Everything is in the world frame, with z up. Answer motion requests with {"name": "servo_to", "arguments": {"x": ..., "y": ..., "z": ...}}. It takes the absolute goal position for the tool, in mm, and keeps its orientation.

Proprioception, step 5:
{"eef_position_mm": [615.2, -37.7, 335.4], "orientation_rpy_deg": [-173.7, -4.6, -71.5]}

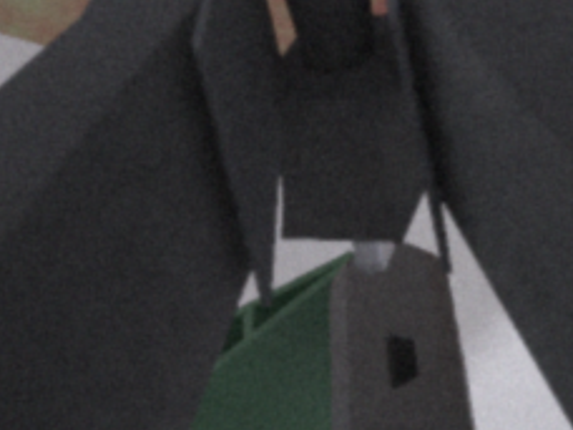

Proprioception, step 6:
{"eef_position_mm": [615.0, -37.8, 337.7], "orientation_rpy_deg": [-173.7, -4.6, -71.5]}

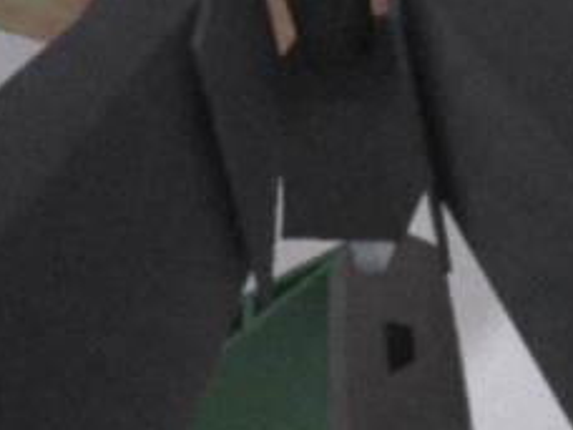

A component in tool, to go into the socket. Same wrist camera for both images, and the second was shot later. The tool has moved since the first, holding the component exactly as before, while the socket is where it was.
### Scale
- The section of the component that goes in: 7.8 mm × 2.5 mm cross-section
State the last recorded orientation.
[-173.7, -4.6, -71.5]
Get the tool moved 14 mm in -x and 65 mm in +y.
{"name": "servo_to", "arguments": {"x": 601.0, "y": 27.2, "z": 337.7}}
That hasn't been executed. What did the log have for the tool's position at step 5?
[615.2, -37.7, 335.4]
